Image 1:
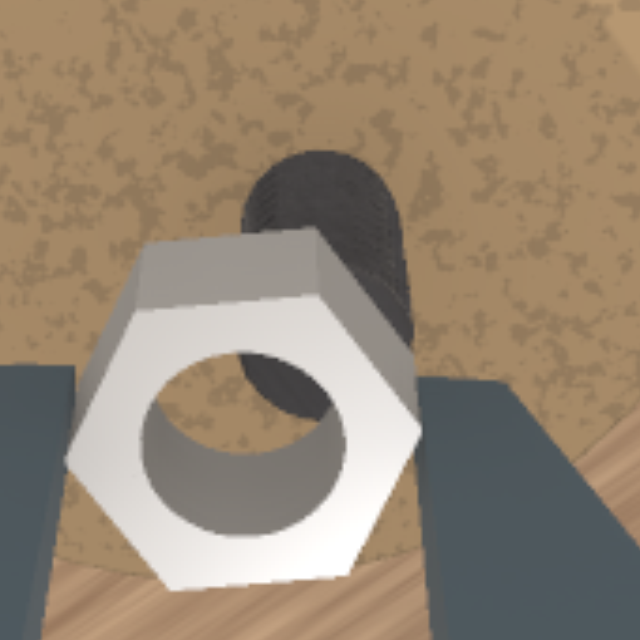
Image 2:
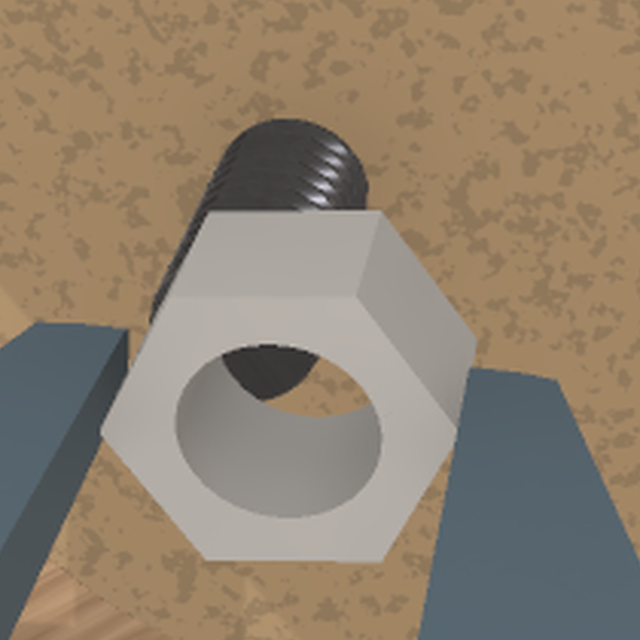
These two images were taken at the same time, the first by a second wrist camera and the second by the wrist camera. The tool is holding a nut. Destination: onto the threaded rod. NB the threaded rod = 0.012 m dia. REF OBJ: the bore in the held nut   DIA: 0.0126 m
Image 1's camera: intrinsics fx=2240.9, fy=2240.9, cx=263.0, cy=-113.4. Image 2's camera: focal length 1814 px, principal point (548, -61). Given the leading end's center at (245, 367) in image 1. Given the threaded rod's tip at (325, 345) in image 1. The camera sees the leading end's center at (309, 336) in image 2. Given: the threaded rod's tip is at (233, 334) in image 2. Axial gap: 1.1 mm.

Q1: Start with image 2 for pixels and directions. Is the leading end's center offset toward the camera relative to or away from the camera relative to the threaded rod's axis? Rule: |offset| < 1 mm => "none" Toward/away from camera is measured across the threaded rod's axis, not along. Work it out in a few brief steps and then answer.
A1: Image 2: leading end at (309, 336), threaded rod at (233, 334)
Image 1: leading end at (245, 367), threaded rod at (325, 345)
Let g be the gap along the axis, d the offset away from image 2's camera, and s the offset to the right in image 2
s ≈ 4.8 mm
In image 2 it looks -1.5 mm out along the axis: 0.59 g + 0.81 d - 0.03 s = -1.5
In image 1 it looks 1.2 mm out along the axis: 0.45 g - 0.84 d - 0.3 s = 1.2
Solving: g = 1.2 mm, d = -2.5 mm
Final answer: Toward
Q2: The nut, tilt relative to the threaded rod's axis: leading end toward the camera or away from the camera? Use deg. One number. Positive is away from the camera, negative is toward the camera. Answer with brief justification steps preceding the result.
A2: Leading end at (309, 336)
10 mm back along its center line: (279, 431)
If it were straight, that would be at (279, 431)
The difference has a component of 0.1 px toward the camera
At about 13.51 px/mm, that's 0.1 / 13.51 = 0.0 mm
Its back end leans asin(0.0 / 10) = 0° that way
Final answer: 0
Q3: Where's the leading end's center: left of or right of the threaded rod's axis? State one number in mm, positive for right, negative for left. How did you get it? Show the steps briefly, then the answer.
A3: Leading end at (309, 336), threaded rod at (233, 334)
Gap along the axis ≈ 1.1 mm
Pushed straight on, it lands at (312, 327)
Its miss has a component of 72.3 px right
Scale that way ≈ 15.09 px/mm
Offset = 72.3 / 15.09 = 4.8 mm
Final answer: +4.8
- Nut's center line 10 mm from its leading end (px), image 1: (242, 444)
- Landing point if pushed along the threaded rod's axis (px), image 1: (245, 360)
